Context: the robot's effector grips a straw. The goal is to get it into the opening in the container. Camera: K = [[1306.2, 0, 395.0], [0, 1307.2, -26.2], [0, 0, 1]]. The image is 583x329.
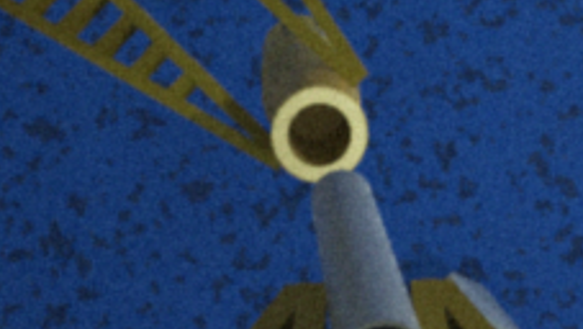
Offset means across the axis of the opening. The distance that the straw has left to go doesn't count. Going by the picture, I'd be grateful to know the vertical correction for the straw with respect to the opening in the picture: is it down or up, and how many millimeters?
Down, 3.4 mm
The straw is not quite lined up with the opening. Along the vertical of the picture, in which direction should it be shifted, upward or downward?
Downward
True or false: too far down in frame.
False
